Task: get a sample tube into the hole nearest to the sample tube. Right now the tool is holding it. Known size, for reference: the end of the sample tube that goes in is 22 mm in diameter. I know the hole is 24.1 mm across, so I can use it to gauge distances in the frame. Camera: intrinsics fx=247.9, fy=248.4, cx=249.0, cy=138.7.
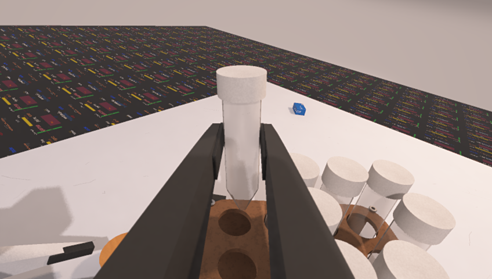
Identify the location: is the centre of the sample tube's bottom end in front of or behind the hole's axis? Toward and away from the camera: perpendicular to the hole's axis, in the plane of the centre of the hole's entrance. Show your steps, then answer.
Leading end at (242, 207), hole at (235, 221)
Gap along the axis ≈ 9.2 mm
Pushed straight in, it lands at (240, 216)
Its miss has a component of 5.8 px away from the viewer
Scale that way ≈ 1.1 px/mm
Offset = 5.8 / 1.1 = 5.3 mm
So: behind
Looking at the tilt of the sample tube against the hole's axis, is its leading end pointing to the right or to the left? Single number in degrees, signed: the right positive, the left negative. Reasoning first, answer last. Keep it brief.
Leading end at (242, 207)
50 mm back along its center line: (242, 147)
If it were straight, that would be at (254, 149)
The difference has a component of 12.5 px to the left
At about 1.64 px/mm, that's 12.5 / 1.64 = 7.6 mm
Its top leans asin(7.6 / 50) = 9° that way, so its leading end points to the right
So: 9
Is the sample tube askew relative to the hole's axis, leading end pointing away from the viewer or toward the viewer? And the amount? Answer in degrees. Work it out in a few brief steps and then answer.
Leading end at (242, 207)
50 mm back along its center line: (242, 147)
If it were straight, that would be at (254, 149)
The difference has a component of 0.9 px away from the viewer
At about 0.89 px/mm, that's 0.9 / 0.89 = 1.0 mm
Its top leans asin(1.0 / 50) = 1° that way, so its leading end points toward the viewer
So: toward, 1 degree
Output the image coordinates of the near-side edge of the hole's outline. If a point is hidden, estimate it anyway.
(232, 235)
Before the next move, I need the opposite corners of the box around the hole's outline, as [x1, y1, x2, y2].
[218, 208, 251, 235]
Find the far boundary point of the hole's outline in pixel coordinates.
(237, 208)
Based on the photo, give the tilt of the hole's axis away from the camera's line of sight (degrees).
41 degrees
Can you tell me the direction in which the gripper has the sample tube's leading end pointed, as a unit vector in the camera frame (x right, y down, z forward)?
[-0.01, 0.88, 0.48]
